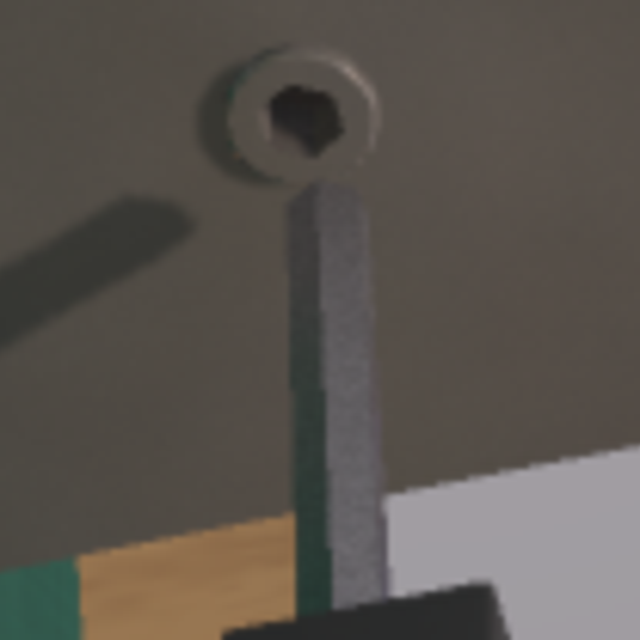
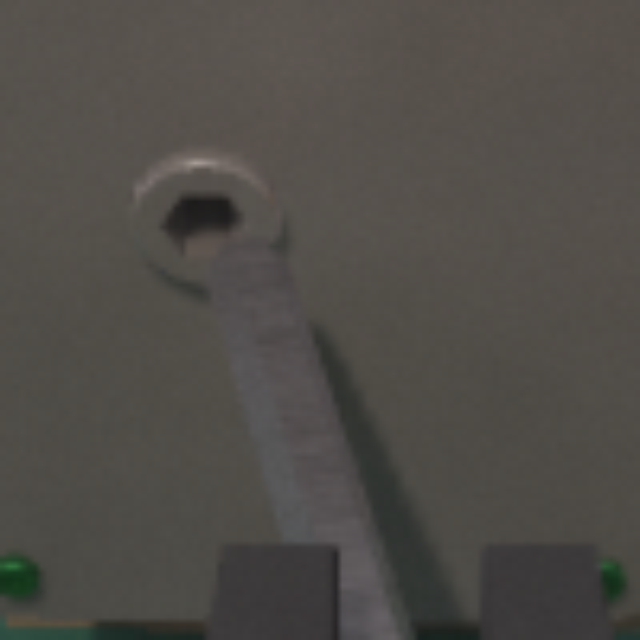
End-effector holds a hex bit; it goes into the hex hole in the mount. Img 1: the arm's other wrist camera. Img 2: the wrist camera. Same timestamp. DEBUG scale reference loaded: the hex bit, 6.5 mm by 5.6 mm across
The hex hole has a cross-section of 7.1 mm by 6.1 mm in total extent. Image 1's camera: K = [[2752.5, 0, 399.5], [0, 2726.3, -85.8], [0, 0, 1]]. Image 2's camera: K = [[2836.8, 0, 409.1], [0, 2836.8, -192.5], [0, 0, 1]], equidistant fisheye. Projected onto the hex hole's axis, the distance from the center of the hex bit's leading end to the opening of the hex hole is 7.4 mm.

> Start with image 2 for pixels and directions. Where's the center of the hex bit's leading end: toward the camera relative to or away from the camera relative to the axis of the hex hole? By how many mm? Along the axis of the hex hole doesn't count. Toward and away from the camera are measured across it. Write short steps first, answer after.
Image 2: tip at [245, 266], hex hole at [205, 226]
Image 1: tip at [327, 206], hex hole at [300, 121]
Let g be the gap along the axis, d the offset away from image 2's camera, and s the offset to the right in image 2
s ≈ 3.4 mm
In image 2 it looks 2.7 mm out along the axis: 0.57 g + 0.82 d - 0.01 s = 2.7
In image 1 it looks 2.4 mm across the axis (right is positive): -0.98 d + 0.2 s = 2.4
Solving: g = 7.3 mm, d = -1.8 mm
So: Toward, 1.8 mm

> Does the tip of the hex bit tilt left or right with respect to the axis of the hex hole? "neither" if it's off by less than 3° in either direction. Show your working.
Tip at [245, 266]
30 mm back along its center line: [323, 514]
If it were straight, that would be at [223, 520]
The difference has a component of 99.1 px right
At about 14.81 px/mm, that's 99.1 / 14.81 = 6.7 mm
Its tail end leans asin(6.7 / 30) = 13° that way, so its tip points left
So: Left

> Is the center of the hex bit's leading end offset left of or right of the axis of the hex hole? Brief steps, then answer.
Tip at [245, 266], hex hole at [205, 226]
Gap along the axis ≈ 7.4 mm
Pushed straight in, it lands at [249, 212]
Its miss has a component of 42.7 px right
Scale that way ≈ 12.73 px/mm
Offset = 42.7 / 12.73 = 3.4 mm
So: Right
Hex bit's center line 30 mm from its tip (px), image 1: [340, 519]
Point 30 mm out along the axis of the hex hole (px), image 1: [285, 343]
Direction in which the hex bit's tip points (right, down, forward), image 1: [-0.05, -0.62, 0.78]
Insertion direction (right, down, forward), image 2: [0.00, -0.44, 0.90]
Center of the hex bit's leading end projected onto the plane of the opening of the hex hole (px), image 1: [329, 156]

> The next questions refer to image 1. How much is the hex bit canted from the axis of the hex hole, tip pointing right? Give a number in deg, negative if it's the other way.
-4
